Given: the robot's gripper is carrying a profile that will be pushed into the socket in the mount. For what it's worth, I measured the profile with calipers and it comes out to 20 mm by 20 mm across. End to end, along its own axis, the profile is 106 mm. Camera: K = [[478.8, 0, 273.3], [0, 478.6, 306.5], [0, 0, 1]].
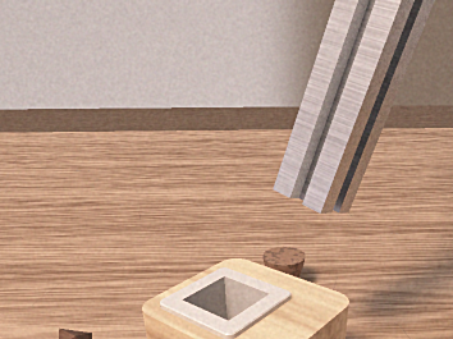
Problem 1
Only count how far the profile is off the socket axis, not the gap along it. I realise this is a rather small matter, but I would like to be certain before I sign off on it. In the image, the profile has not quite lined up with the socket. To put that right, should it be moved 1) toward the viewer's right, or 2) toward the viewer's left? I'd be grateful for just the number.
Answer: 2
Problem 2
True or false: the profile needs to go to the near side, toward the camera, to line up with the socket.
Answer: True
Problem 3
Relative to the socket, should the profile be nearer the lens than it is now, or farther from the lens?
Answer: Nearer
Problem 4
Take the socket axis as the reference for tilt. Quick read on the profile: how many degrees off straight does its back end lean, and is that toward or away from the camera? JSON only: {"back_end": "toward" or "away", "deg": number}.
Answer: {"back_end": "away", "deg": 6}
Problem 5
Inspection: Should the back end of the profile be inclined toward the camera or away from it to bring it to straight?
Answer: The back end should be inclined 6° toward the camera.
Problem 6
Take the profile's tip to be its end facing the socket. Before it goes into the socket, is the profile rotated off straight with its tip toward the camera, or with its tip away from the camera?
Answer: It's rotated with its tip toward the camera.
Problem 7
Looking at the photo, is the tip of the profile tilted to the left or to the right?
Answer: To the left.
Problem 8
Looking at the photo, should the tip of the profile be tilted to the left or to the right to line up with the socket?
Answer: To the right.
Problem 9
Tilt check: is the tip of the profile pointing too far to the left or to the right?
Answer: left
